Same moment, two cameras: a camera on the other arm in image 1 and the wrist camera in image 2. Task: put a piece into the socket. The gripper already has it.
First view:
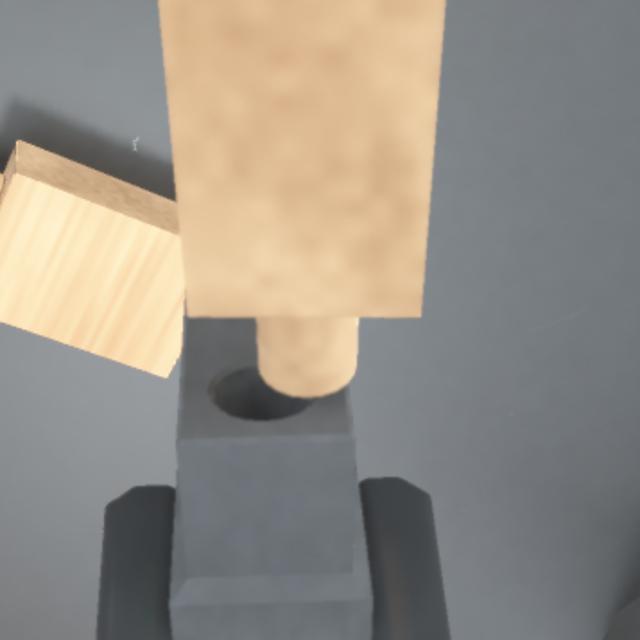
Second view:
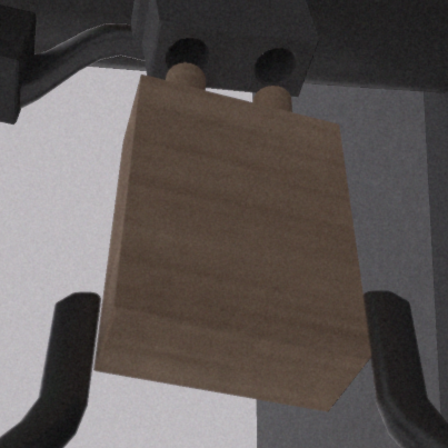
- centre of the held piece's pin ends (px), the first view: [310, 299]
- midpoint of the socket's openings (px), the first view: [261, 330]
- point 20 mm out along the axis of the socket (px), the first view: [253, 96]
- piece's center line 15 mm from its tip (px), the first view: [309, 137]
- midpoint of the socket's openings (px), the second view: [233, 62]
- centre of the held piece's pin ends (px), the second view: [229, 89]
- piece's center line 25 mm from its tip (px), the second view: [229, 178]
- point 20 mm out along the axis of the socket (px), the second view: [249, 132]
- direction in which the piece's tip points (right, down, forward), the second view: [0.02, -0.77, 0.64]
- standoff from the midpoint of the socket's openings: 2.9 mm
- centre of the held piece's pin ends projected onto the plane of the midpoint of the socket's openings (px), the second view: [227, 79]
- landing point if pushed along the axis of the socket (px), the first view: [310, 329]
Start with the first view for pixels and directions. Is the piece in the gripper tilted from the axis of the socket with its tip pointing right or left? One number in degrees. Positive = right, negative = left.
0
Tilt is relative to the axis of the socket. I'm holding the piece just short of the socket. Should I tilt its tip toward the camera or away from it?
Toward the camera.
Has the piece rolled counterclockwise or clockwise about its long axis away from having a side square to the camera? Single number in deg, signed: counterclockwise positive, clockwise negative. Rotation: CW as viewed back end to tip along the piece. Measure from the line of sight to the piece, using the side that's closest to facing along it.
-1
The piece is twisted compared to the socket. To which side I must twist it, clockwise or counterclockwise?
Counterclockwise
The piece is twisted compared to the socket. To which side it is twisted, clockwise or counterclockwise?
Clockwise
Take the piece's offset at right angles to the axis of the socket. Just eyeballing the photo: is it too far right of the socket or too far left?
It's too far right.
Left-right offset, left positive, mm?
-4.0 mm
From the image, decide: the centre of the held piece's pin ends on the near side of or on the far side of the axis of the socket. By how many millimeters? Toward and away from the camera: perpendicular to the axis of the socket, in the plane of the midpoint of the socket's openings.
0.1 mm to the near side
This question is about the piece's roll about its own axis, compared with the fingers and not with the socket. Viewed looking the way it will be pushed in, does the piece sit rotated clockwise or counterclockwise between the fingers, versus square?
clockwise
